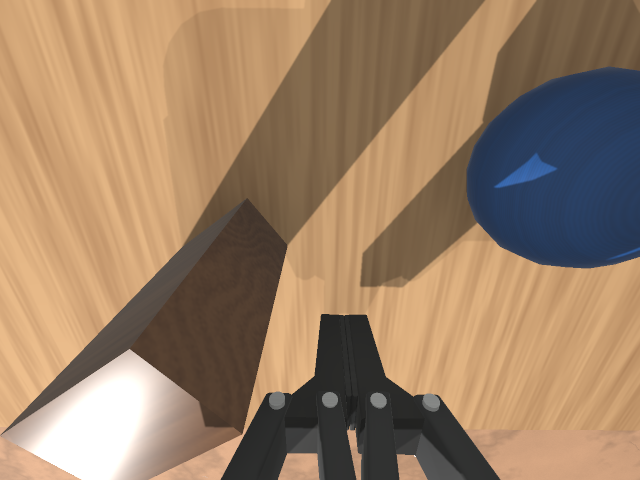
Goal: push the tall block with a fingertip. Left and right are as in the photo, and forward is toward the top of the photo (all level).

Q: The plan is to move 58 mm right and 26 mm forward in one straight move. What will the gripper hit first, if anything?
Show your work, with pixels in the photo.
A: Path of the gripper's tip: (343, 330) to (494, 278)
Height above the table: 13 mm to 13 mm
Nothing is in the way.
Answer: Nothing

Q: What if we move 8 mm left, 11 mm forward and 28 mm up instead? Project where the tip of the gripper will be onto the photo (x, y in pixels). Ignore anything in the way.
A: (323, 364)

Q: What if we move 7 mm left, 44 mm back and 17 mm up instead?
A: (325, 434)

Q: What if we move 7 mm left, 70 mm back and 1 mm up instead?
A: (326, 435)

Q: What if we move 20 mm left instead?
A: (295, 329)

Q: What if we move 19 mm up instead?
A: (346, 365)

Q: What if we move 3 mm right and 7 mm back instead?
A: (350, 343)
